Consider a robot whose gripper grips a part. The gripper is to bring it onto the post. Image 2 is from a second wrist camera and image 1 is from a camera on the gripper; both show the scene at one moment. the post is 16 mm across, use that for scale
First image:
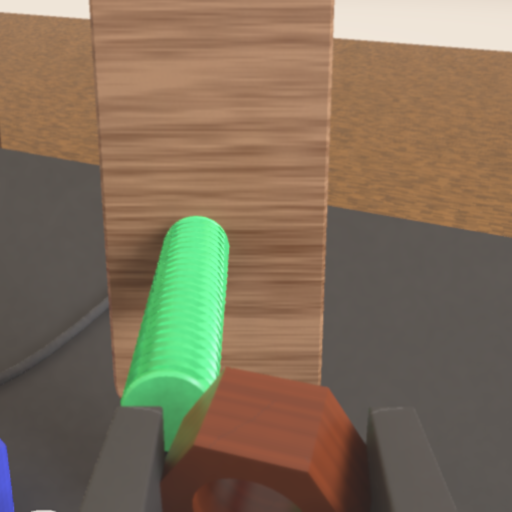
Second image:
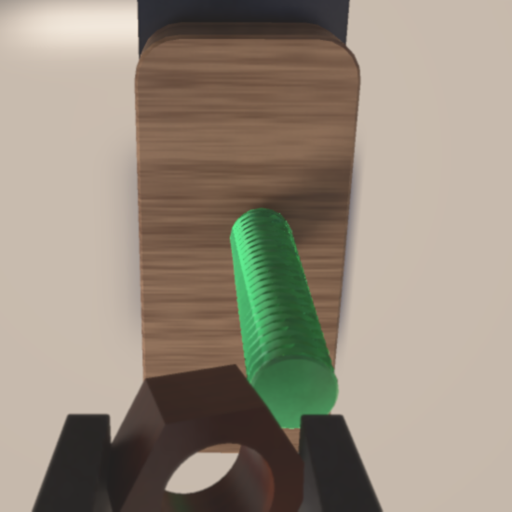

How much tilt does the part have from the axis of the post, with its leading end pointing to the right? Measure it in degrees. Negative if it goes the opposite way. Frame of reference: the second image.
-17
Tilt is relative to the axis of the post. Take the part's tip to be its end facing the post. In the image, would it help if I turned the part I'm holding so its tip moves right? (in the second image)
Yes
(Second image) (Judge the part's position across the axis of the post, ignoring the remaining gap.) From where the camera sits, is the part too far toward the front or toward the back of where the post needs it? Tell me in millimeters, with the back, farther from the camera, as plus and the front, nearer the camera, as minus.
+1.0 mm
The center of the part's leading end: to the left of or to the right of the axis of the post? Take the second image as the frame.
left
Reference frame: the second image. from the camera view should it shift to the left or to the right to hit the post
to the right
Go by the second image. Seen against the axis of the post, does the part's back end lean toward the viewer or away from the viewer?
toward
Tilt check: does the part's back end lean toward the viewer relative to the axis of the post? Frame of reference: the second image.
yes
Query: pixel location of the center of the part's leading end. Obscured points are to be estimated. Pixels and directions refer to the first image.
(277, 437)
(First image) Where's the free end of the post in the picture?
(167, 414)
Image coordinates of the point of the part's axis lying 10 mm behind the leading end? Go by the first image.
(259, 497)
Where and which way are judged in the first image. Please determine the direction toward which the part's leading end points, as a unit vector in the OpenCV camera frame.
[0.28, -0.46, 0.85]
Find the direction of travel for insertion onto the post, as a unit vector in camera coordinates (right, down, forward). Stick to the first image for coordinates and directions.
[0.00, -0.30, 0.96]
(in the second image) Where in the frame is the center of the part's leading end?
(192, 444)
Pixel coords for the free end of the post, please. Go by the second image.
(294, 394)
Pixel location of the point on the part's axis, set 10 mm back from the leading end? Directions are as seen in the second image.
(211, 483)
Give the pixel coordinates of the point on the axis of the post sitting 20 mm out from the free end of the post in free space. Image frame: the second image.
(314, 490)
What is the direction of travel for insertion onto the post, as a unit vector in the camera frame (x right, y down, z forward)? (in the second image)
[0.00, -0.34, 0.94]
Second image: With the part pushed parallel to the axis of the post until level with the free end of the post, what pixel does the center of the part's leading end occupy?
(192, 408)
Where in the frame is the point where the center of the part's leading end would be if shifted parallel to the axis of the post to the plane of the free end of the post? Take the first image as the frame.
(275, 399)
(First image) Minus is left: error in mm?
17.2 mm
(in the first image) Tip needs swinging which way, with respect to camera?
Away from the camera.
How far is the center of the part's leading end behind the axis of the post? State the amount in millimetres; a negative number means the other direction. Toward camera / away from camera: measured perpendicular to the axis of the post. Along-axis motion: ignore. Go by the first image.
-4.0
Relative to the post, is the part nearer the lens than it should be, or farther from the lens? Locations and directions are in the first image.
Nearer
